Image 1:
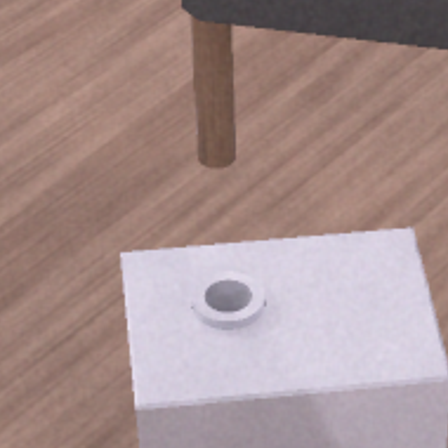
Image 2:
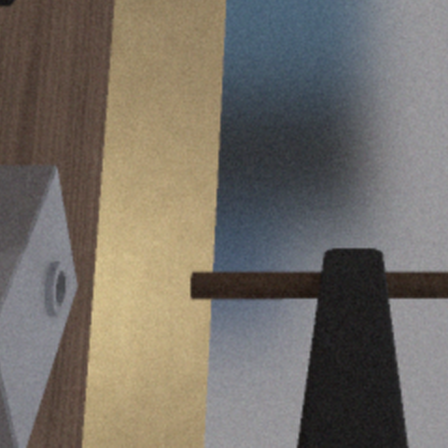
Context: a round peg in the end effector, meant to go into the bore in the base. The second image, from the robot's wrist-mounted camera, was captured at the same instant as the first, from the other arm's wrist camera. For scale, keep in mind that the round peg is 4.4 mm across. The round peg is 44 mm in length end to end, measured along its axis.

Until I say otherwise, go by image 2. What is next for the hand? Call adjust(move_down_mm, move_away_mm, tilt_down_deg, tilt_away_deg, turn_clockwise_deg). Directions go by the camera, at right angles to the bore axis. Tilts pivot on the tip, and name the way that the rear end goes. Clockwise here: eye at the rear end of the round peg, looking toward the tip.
adjust(0.5, -0.4, 0, 0, 0)
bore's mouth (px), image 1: (228, 296)
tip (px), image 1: (216, 156)
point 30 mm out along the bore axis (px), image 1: (220, 93)
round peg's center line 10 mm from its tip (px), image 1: (213, 82)
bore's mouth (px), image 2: (60, 288)
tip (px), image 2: (192, 285)
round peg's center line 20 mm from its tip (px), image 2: (313, 285)
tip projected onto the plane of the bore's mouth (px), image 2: (61, 285)
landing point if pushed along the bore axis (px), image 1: (223, 296)
